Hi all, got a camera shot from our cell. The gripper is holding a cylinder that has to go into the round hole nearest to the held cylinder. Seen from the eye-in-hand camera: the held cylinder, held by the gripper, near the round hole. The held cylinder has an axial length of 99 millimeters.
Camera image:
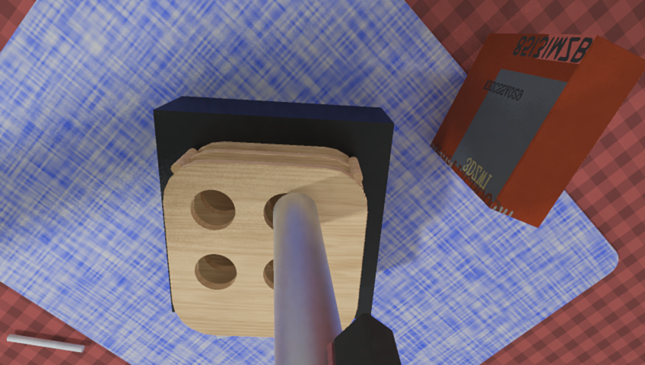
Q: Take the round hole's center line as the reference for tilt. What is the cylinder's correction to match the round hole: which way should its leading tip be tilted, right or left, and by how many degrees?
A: Right, 7 degrees
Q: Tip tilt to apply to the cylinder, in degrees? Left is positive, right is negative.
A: -7°
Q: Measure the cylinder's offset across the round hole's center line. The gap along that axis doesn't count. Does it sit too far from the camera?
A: No.
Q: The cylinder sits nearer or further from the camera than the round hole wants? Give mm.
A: Nearer, 2.2 mm.
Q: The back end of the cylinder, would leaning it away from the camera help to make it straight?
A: No
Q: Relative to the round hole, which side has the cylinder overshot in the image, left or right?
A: Right
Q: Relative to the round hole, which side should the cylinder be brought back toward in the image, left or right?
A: Left
